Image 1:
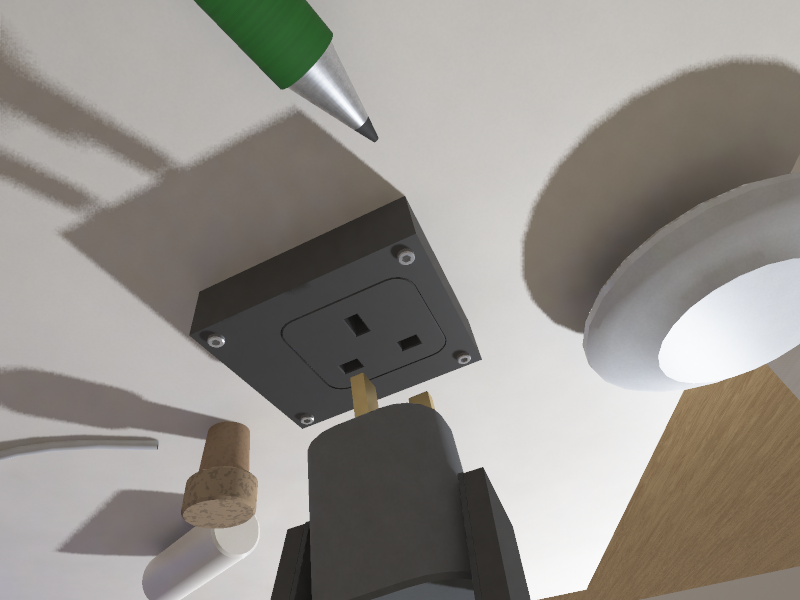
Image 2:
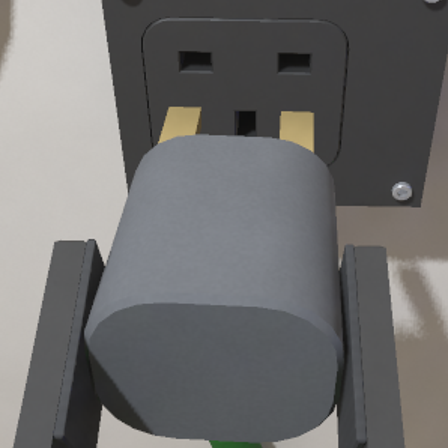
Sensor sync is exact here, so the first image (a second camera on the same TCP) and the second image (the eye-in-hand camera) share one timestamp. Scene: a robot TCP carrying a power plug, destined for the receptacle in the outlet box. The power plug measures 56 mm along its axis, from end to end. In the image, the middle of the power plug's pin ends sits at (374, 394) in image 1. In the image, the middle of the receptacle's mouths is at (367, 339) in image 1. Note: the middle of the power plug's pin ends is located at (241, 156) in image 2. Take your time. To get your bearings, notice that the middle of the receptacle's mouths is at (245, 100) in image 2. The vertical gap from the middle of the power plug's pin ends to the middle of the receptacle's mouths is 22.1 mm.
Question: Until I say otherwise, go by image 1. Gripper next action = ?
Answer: It's lined up and straight, so push it straight in.

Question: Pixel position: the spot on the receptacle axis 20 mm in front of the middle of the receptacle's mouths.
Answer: (373, 388)

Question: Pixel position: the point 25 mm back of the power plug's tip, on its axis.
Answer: (386, 474)

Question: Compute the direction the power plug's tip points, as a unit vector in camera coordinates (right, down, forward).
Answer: [-0.17, -0.67, 0.72]

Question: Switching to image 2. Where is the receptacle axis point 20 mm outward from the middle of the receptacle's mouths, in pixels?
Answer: (241, 149)

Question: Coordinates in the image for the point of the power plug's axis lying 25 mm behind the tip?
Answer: (231, 236)

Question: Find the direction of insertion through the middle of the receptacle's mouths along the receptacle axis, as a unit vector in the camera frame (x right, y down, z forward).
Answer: [0.02, -0.60, 0.80]

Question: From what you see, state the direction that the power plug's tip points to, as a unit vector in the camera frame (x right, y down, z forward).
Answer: [0.04, -0.60, 0.80]

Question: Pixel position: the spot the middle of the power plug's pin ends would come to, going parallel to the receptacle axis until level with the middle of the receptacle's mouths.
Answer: (245, 101)

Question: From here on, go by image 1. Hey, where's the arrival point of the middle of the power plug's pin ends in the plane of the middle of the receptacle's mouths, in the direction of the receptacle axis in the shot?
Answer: (366, 338)

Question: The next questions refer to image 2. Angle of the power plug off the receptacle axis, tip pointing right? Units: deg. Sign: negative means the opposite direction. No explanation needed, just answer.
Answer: 1
